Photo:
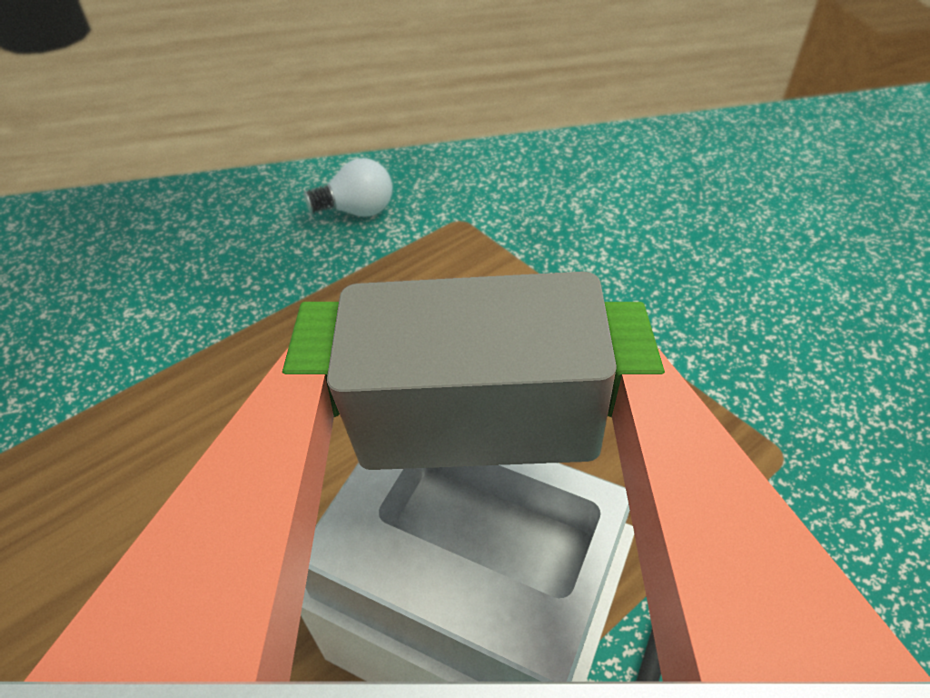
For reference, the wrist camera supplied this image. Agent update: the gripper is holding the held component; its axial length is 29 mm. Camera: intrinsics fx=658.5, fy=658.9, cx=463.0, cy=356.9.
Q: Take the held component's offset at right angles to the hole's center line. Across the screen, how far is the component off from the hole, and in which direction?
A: 2.6 mm to the left
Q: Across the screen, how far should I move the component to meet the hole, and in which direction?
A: 2.6 mm to the right
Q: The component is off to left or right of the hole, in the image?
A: Left
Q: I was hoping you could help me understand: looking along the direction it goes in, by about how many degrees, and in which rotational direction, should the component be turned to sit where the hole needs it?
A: 25.4° clockwise
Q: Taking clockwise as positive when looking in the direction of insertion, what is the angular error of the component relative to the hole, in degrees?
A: -25.4°
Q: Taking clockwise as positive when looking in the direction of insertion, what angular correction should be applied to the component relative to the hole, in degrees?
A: 25.4°
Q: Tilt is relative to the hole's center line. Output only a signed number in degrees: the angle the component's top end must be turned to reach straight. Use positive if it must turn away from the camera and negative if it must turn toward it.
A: 3.3
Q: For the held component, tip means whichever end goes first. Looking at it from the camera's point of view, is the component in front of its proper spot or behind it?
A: behind
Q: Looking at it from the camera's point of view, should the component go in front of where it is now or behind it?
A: front
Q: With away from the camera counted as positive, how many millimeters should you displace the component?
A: -5.1 mm
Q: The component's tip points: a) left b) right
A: b
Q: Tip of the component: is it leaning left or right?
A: Right.
